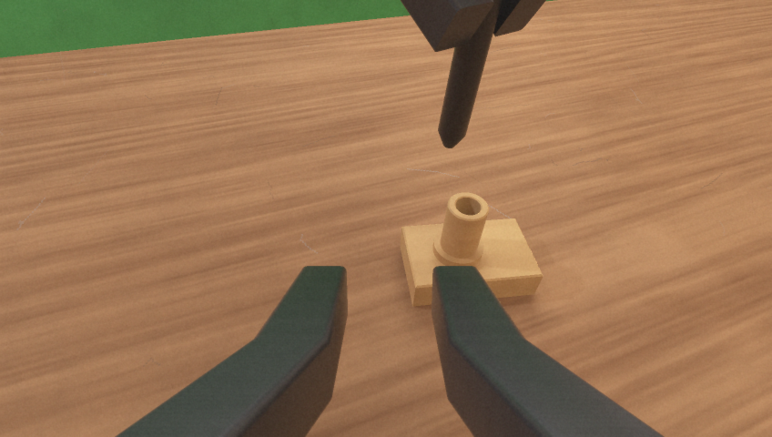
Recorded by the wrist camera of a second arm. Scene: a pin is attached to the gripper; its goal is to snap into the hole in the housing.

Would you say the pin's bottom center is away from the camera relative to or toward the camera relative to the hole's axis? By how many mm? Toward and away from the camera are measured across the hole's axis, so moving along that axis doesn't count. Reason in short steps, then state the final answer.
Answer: Bottom at (448, 144), hole at (468, 205)
Gap along the axis ≈ 24.0 mm
Pushed straight in, it lands at (436, 213)
Its miss has a component of 14.8 px toward the camera
Scale that way ≈ 2.37 px/mm
Offset = 14.8 / 2.37 = 6.2 mm
Final answer: 6.2 mm toward
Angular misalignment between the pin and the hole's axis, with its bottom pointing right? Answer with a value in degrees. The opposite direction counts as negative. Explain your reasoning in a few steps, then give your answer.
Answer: Bottom at (448, 144)
20 mm back along its center line: (466, 69)
If it were straight, that would be at (462, 66)
The difference has a component of 4.4 px right
At about 4.78 px/mm, that's 4.4 / 4.78 = 0.9 mm
Its tail end leans asin(0.9 / 20) = 3° that way, so its bottom points left
Final answer: -3
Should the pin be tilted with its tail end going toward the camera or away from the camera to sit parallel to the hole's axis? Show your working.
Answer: If it were straight, the pin would be seen about 55° from end-on
It's seen about 52° from end-on
Its tail end leans 55 - 52 = 3° toward the camera, so its bottom points away from the camera
Final answer: away
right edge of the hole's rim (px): (481, 208)
